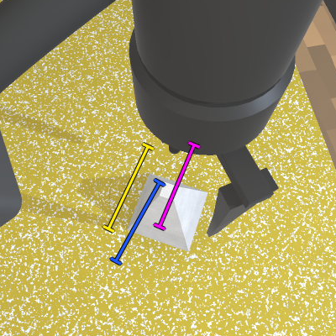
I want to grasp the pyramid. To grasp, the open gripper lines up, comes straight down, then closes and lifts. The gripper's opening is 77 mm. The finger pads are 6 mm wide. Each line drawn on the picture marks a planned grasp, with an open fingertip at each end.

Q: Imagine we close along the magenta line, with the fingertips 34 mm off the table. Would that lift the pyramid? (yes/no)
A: yes
